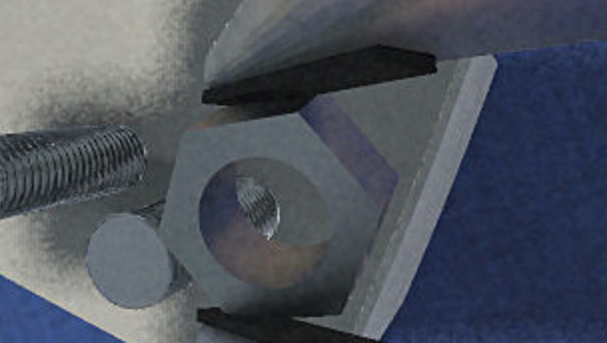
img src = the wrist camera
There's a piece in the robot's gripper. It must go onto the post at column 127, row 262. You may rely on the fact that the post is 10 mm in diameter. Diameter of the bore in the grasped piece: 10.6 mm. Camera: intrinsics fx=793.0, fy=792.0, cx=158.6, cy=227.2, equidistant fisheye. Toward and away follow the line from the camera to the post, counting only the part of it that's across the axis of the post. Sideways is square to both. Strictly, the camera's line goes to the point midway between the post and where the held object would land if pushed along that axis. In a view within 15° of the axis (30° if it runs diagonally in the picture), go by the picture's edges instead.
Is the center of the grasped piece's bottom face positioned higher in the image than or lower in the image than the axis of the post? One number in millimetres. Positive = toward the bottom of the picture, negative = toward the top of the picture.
-0.5
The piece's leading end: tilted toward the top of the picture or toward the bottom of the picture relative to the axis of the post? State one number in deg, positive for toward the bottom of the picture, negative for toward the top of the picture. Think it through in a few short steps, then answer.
Leading end at (294, 188)
10 mm back along its center line: (256, 231)
If it were straight, that would be at (256, 203)
The difference has a component of 26.2 px toward the bottom of the picture
At about 13.6 px/mm, that's 26.2 / 13.6 = 1.9 mm
Its tail end leans asin(1.9 / 10) = 11° that way, so its leading end points toward the top of the picture
So: -11
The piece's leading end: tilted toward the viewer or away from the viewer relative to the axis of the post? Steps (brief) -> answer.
Leading end at (294, 188)
10 mm back along its center line: (256, 231)
If it were straight, that would be at (256, 203)
The difference has a component of 10.7 px away from the viewer
At about 12.69 px/mm, that's 10.7 / 12.69 = 0.8 mm
Its tail end leans asin(0.8 / 10) = 5° that way, so its leading end points toward the viewer
So: toward
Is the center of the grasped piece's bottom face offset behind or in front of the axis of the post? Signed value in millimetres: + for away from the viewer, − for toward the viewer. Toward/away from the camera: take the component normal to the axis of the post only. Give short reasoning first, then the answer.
Leading end at (294, 188), post at (127, 262)
Gap along the axis ≈ 1.9 mm
Pushed straight on, it lands at (300, 186)
Its miss has a component of 189.7 px toward the viewer
Scale that way ≈ 9.93 px/mm
Offset = 189.7 / 9.93 = 19.1 mm
So: -19.1
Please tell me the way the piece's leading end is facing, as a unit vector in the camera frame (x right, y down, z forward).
[0.42, -0.36, 0.83]
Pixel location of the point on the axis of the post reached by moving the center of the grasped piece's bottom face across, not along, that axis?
(117, 266)
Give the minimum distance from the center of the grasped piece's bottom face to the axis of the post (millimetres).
19.1 mm
